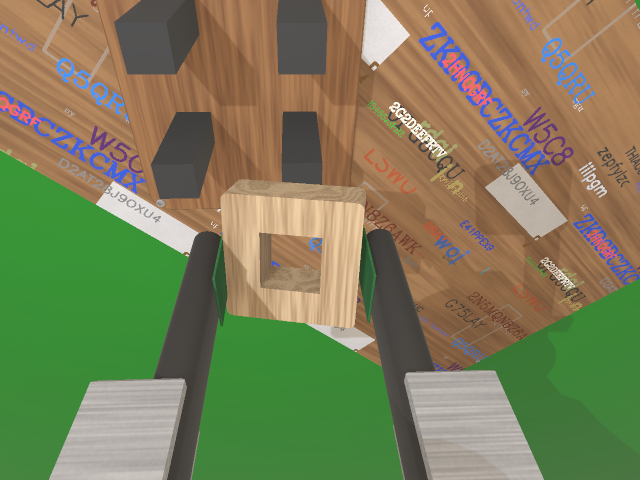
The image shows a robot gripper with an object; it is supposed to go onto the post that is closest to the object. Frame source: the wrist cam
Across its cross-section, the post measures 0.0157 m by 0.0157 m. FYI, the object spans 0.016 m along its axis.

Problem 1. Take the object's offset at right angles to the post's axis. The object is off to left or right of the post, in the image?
Left
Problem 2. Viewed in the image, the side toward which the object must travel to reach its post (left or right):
Right
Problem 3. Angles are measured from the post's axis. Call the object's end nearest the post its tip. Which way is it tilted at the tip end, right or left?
right
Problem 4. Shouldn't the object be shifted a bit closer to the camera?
Yes
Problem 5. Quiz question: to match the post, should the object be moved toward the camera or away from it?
Toward it
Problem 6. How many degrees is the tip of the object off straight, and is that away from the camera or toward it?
17°, away from the camera
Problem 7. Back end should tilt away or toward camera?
away
